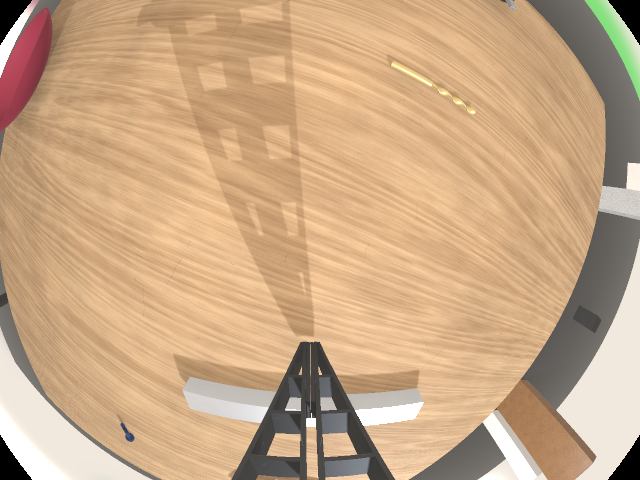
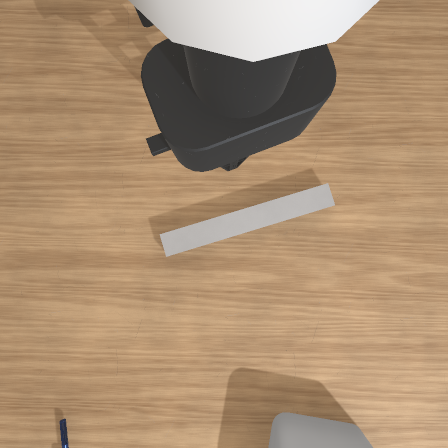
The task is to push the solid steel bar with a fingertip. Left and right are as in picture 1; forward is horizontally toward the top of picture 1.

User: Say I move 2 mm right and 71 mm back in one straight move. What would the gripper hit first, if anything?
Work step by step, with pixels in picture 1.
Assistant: Path of the gripper's tip: [310, 351] to [315, 418]
Height above the table: 8 mm to 8 mm
After 43 mm, a finger hits the solid steel bar at [303, 410].
Answer: The solid steel bar
